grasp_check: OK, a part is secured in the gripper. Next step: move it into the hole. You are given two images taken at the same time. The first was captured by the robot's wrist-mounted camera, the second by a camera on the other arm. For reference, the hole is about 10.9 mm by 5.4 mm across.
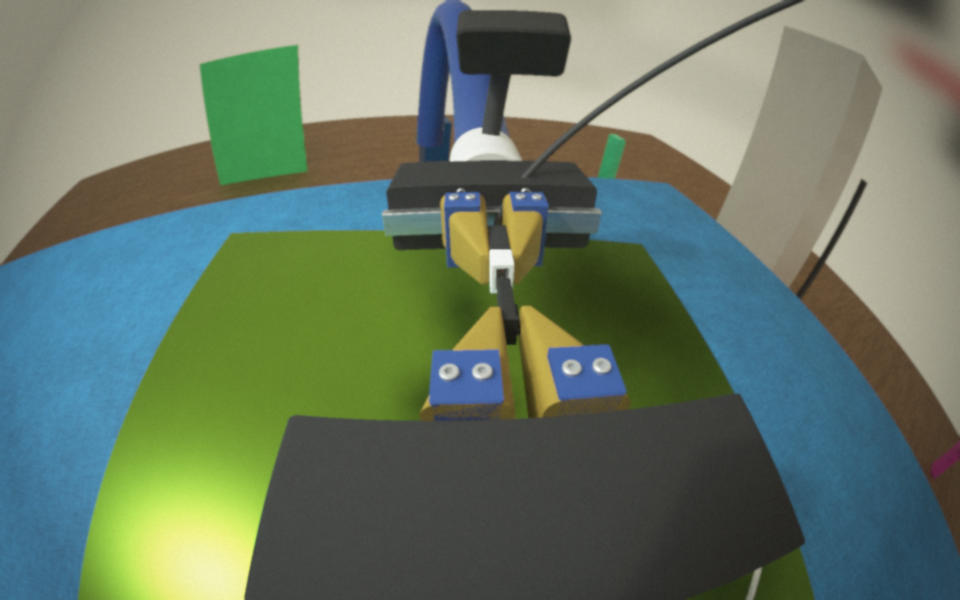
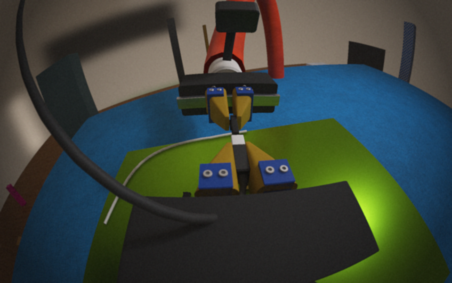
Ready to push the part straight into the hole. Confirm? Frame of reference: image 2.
Yes. It's lined up and straight, so guide it straight in.
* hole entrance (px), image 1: [502, 279]
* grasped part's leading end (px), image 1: [503, 288]
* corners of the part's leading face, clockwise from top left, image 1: [497, 277], [510, 277], [509, 298], [496, 299]
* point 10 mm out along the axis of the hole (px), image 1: [504, 294]
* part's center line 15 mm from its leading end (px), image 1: [506, 313]
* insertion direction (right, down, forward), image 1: [-0.03, -0.62, 0.78]
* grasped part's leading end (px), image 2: [236, 137]
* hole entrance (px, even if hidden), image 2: [236, 142]
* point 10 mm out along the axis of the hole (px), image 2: [235, 134]
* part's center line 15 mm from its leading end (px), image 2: [234, 126]
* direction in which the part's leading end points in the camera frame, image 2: [0.06, 0.63, -0.77]
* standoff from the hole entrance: 6 mm
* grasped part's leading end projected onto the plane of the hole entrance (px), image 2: [236, 142]
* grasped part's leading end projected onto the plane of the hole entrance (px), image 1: [502, 279]
